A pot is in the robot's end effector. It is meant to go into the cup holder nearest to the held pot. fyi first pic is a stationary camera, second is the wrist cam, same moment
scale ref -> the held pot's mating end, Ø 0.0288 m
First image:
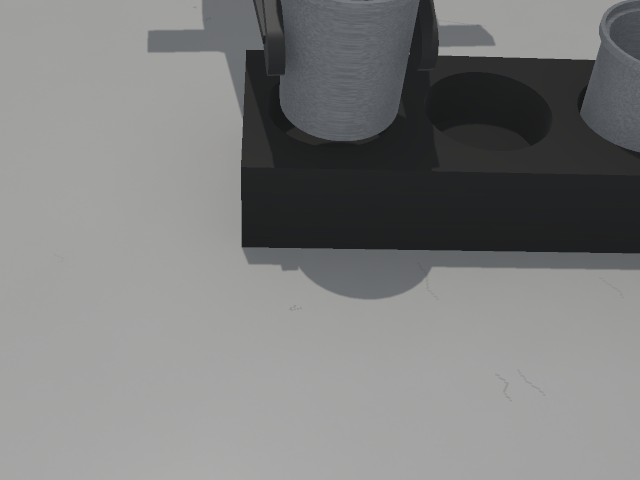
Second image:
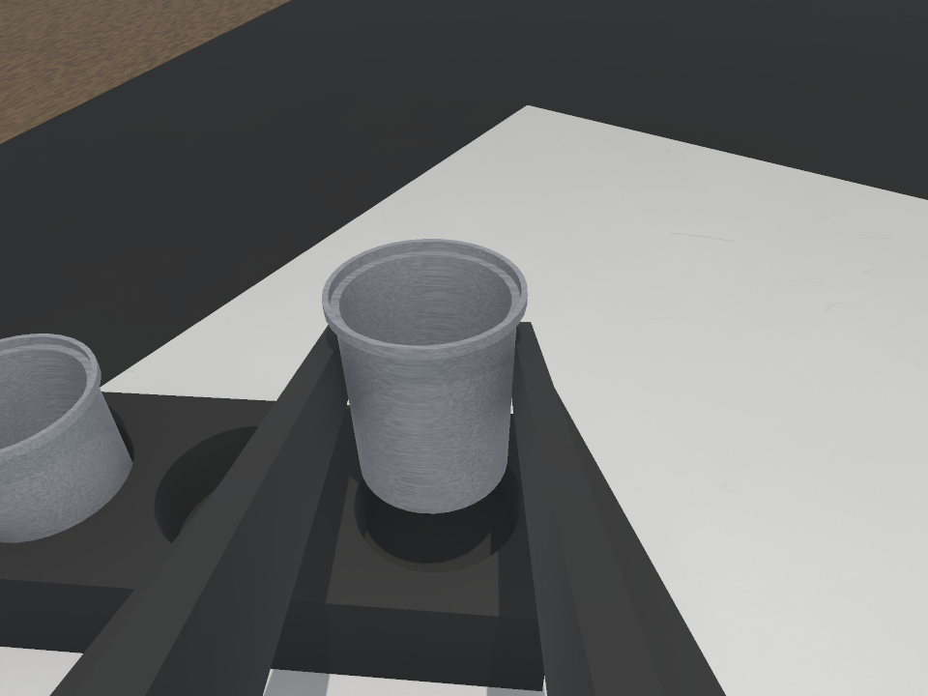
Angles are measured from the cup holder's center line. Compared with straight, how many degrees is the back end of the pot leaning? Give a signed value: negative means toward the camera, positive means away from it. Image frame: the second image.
+3°
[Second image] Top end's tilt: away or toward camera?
away
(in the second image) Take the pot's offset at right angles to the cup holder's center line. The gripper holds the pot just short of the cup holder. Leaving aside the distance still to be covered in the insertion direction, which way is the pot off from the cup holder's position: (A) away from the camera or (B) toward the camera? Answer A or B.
A
